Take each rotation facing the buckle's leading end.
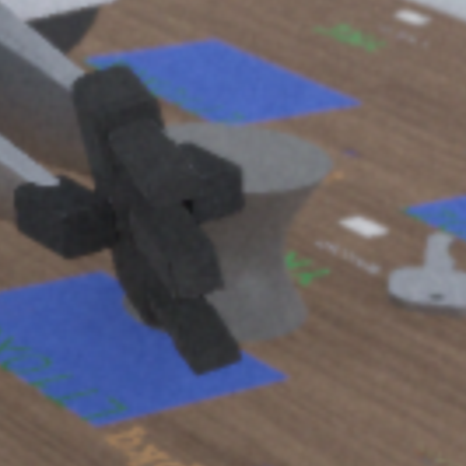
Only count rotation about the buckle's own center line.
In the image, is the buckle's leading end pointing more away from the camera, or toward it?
Toward
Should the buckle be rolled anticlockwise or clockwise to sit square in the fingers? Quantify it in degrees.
Clockwise, 9°
